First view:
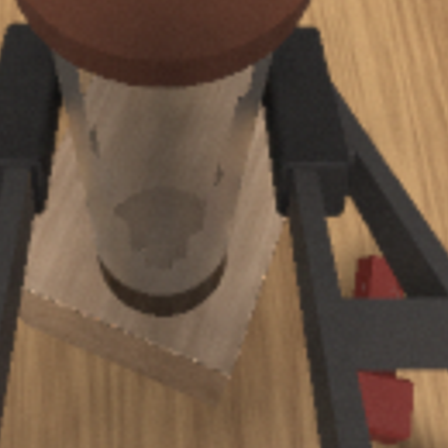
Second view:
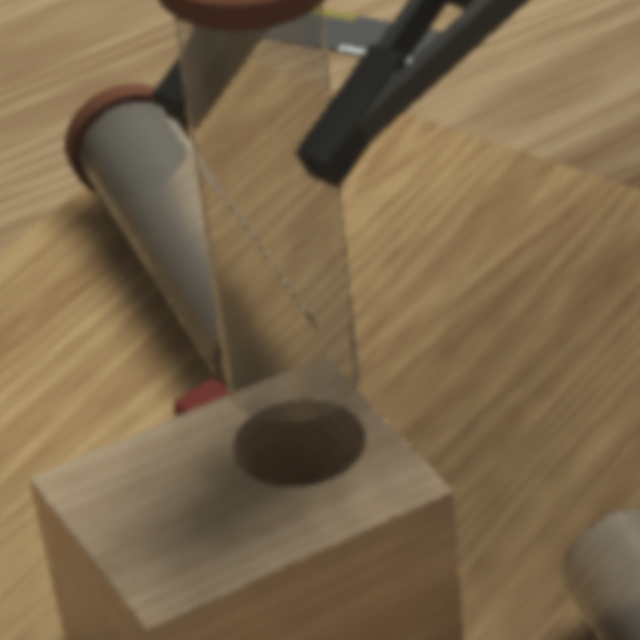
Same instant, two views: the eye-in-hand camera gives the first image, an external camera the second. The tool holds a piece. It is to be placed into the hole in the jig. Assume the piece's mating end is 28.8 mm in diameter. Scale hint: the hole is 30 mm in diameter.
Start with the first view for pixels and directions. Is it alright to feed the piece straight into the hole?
Yes. It's lined up and straight, so push it straight in.
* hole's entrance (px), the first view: (162, 249)
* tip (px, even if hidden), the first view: (161, 227)
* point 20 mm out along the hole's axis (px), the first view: (163, 223)
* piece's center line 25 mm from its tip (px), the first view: (161, 187)
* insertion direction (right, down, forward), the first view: [-0.01, 0.50, 0.87]
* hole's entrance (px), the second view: (299, 442)
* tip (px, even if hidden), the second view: (293, 383)
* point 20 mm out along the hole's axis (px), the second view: (291, 375)
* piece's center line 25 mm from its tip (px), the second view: (283, 295)
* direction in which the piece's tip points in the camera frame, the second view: [-0.02, 0.74, 0.67]
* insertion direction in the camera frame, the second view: [-0.02, 0.74, 0.67]
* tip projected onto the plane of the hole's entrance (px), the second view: (301, 442)
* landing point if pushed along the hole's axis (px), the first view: (161, 250)
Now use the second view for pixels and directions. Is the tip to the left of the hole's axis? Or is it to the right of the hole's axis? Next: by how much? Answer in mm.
0.4 mm right
